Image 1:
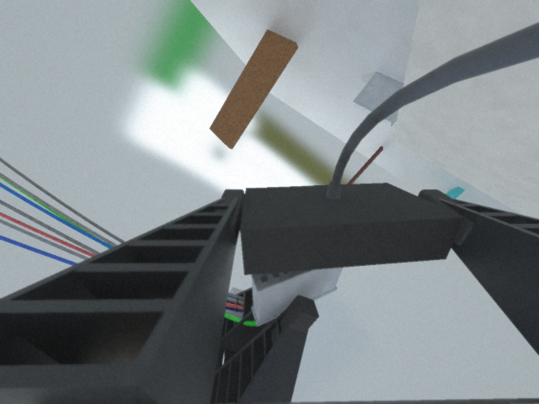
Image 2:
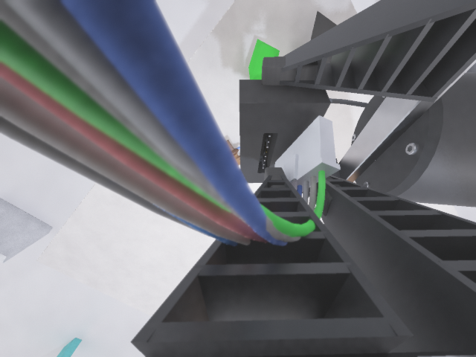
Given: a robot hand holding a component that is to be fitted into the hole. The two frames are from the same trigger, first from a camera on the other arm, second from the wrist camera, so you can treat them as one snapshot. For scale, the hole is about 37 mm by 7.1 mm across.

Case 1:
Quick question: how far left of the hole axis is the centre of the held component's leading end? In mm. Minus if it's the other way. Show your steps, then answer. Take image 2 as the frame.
Leading end at (298, 145), hole at (266, 156)
Gap along the axis ≈ 4.5 mm
Pushed straight in, it lands at (297, 138)
Its miss has a component of 33.2 px right
Scale that way ≈ 1.9 px/mm
Offset = 33.2 / 1.9 = 17.5 mm
Final answer: -17.5
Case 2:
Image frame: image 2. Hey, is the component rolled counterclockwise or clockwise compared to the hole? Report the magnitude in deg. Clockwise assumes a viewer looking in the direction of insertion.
Clockwise, 18°
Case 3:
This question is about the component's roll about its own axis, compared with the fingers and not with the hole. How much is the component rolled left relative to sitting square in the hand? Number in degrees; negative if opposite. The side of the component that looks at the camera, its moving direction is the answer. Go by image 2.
-18
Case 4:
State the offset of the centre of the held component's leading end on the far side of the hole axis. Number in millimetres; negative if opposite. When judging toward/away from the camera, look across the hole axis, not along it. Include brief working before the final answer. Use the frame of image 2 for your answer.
Image 2: leading end at (298, 145), hole at (266, 156)
Image 1: leading end at (302, 264), hole at (328, 231)
Let g be the gap along the axis, d the offset away from image 2's camera, and s the offset to the right in image 2
s ≈ 17.5 mm
In image 2 it looks -3.4 mm out along the axis: 0.8 g + 0.59 d - 0.07 s = -3.4
In image 1 it looks -7.7 mm across the axis (right is positive): 0.99 d + 0.12 s = -7.7
Solving: g = 4.6 mm, d = -9.9 mm
Final answer: -9.9
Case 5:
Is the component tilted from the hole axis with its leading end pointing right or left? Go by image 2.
Right
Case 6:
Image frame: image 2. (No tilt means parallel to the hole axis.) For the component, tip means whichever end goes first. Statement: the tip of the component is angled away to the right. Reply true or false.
true
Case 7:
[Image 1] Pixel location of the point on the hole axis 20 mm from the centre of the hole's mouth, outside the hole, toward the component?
(324, 268)
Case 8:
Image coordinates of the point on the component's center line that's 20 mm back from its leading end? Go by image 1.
(296, 294)
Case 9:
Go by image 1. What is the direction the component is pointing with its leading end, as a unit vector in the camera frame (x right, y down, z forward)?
[0.03, -0.81, -0.58]
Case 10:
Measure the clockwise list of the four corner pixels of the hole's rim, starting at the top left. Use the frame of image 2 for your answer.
(263, 133), (278, 132), (267, 173), (257, 173)
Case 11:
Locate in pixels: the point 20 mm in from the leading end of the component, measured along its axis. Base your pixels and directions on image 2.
(297, 180)
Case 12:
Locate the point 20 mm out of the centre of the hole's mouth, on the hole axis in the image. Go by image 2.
(269, 187)
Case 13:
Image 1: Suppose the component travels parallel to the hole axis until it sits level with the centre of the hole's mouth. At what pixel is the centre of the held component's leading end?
(302, 254)
